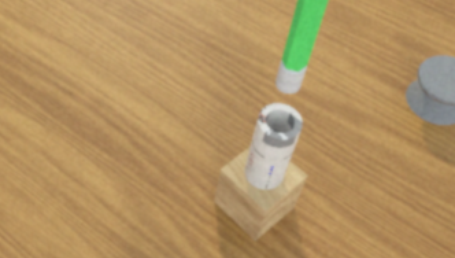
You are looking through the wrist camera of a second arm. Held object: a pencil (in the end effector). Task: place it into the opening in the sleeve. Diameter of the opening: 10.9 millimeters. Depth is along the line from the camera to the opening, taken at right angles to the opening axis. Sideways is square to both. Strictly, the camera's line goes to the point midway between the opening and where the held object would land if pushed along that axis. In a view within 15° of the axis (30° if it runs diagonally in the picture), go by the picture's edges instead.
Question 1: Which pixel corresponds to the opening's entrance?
x=280, y=121

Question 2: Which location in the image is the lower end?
x=287, y=85

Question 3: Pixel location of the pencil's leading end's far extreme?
x=289, y=78

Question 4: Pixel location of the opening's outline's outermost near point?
x=276, y=132

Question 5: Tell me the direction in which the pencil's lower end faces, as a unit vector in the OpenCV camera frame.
[0.01, 0.59, 0.81]

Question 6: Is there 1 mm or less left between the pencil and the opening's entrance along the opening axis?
no

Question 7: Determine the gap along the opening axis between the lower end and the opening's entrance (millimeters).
19.5

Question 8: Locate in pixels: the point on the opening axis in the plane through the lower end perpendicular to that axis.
x=290, y=88

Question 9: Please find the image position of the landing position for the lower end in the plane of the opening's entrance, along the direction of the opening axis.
x=277, y=118

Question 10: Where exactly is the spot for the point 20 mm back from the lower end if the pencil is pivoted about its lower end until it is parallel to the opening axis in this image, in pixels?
x=299, y=46
